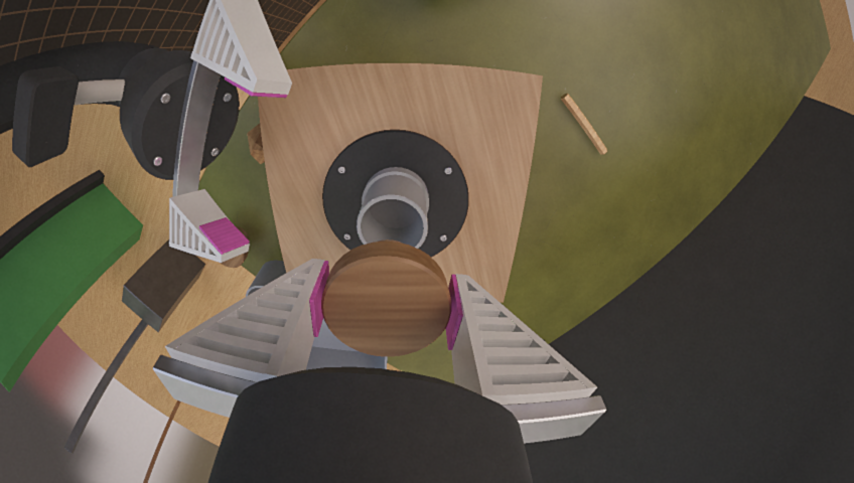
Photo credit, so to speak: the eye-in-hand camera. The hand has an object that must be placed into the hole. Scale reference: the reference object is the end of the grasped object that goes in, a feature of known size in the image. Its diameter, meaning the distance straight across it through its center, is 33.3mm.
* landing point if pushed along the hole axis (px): [392, 228]
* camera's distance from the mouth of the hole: 16.7 cm
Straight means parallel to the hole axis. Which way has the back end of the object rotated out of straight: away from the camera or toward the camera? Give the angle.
Toward the camera, 4°
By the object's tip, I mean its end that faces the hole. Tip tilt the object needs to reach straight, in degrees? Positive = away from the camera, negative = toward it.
-4°
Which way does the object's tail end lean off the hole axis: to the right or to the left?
right
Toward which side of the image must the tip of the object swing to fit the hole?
Right
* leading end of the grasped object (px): [387, 266]
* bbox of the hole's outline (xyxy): [360, 199, 423, 254]
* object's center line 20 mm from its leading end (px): [386, 293]
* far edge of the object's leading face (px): [385, 289]
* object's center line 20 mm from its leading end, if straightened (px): [384, 295]
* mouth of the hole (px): [392, 228]
